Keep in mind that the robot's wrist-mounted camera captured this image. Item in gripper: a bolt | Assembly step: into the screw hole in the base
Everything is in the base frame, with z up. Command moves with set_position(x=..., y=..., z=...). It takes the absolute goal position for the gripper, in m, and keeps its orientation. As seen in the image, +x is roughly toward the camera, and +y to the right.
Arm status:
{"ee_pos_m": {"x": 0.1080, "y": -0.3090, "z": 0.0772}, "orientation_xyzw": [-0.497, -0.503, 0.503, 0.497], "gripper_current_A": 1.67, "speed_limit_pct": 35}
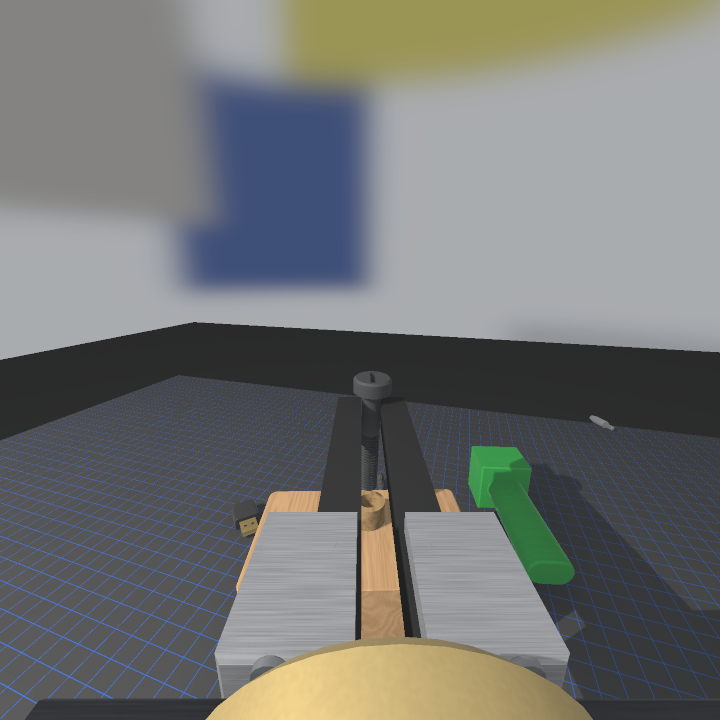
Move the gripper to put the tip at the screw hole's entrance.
set_position(x=0.1111, y=-0.3086, z=0.0696)
